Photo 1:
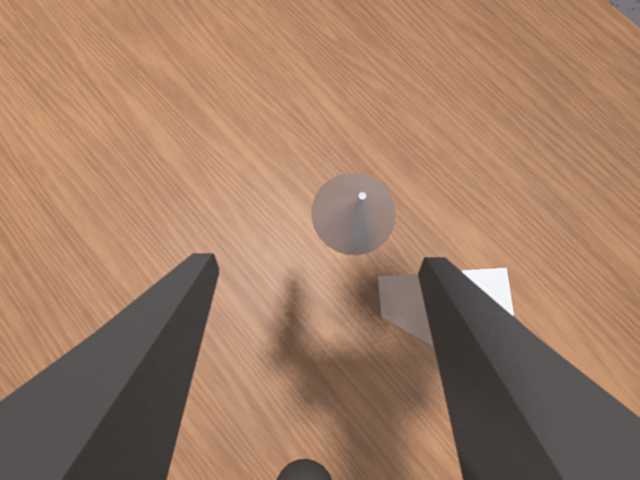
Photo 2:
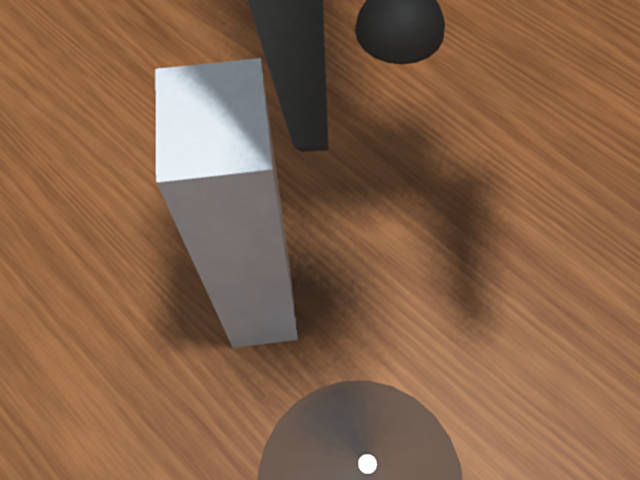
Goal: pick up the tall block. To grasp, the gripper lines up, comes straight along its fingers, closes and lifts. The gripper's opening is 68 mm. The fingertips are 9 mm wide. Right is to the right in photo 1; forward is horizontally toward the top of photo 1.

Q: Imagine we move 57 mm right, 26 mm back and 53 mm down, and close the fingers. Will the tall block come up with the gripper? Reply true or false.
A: true

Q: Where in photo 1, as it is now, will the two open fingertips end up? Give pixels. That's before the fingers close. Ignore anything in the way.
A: (363, 319) and (496, 321)

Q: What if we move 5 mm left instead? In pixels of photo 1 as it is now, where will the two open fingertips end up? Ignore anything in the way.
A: (202, 261) and (405, 264)

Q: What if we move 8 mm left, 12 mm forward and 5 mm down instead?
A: (202, 229) and (392, 233)

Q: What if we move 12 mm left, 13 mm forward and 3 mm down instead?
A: (186, 226) and (380, 229)
